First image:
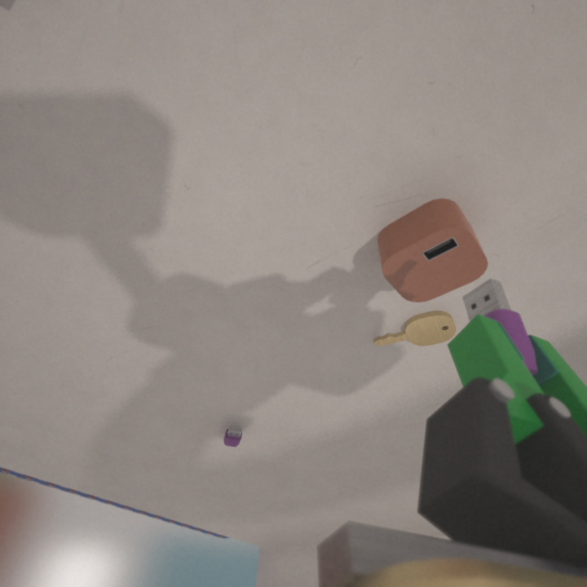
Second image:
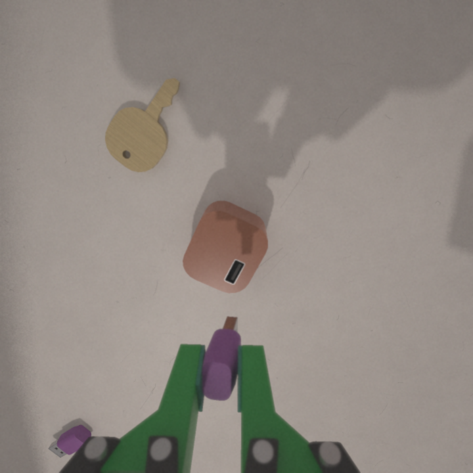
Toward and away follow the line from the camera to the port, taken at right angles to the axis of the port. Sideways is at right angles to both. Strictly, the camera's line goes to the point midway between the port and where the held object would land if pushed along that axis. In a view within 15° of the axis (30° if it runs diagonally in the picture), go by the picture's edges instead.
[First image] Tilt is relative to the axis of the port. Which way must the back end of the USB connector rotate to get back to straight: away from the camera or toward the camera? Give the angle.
Toward the camera, 10°
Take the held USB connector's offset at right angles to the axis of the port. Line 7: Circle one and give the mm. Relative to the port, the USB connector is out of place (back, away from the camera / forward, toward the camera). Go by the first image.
Forward, toward the camera, 6.0 mm
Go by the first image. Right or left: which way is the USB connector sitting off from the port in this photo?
right
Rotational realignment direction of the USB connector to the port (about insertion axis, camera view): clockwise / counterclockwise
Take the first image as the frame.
clockwise
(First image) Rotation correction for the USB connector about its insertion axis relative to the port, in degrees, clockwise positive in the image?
+26
